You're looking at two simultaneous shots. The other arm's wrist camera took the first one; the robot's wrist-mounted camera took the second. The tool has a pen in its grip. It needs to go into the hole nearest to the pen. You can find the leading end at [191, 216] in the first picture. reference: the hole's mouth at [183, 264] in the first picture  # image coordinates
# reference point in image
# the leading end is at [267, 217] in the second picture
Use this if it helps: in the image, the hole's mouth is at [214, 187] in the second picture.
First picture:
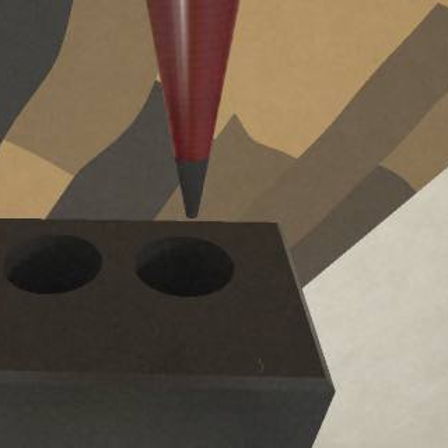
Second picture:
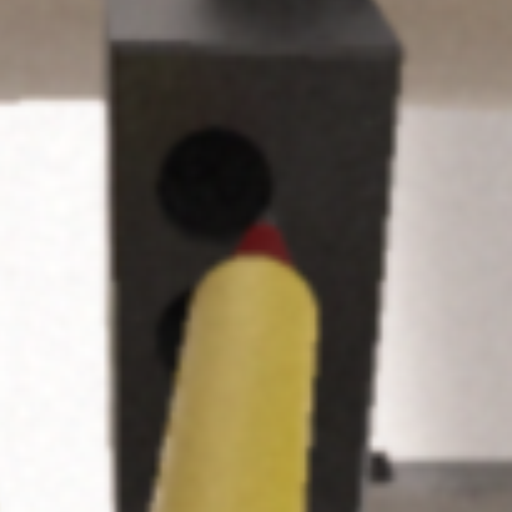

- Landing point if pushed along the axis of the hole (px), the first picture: [184, 289]
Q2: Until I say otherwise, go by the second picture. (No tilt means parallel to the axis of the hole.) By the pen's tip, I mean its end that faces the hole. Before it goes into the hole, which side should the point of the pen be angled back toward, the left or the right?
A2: It should be angled back toward the left.
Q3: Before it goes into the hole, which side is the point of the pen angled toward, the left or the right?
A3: It's angled toward the right.
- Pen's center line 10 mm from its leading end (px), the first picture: [192, 94]
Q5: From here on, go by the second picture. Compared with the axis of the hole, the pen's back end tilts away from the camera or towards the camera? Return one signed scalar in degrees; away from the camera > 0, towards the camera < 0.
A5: 2.0
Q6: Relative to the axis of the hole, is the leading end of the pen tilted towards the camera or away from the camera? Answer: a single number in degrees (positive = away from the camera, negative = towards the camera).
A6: -2.0
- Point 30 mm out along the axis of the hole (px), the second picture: [239, 298]
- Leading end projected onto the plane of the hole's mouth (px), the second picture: [259, 190]
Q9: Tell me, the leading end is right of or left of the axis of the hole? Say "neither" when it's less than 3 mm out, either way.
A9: Right
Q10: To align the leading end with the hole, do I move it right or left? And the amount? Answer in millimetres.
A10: 4 mm left
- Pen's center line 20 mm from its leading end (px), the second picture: [254, 311]
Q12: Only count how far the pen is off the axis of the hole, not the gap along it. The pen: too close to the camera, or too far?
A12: Too far
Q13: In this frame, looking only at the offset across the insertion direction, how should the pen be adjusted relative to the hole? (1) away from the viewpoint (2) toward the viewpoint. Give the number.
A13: 2
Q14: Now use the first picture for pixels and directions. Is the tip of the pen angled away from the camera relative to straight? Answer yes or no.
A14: no
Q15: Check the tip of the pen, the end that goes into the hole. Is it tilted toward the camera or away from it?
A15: Toward the camera
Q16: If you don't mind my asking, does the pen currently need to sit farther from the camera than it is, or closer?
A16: farther
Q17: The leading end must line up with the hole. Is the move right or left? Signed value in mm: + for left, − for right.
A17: 0
